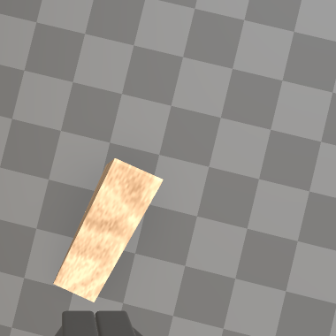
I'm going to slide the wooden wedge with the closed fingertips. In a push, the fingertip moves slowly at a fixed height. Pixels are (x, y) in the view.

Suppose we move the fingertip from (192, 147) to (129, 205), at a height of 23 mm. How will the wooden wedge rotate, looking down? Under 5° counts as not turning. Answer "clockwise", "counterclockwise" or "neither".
neither
